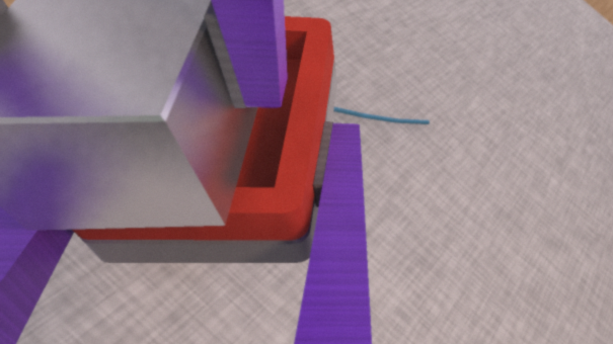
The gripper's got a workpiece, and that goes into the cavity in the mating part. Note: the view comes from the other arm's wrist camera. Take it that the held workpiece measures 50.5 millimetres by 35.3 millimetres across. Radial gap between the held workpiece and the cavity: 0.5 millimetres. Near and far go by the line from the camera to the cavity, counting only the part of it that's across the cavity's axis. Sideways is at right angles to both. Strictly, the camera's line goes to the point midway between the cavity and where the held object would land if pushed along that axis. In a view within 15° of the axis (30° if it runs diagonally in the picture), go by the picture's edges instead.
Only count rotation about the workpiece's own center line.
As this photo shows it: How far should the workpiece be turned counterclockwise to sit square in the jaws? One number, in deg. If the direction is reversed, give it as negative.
0
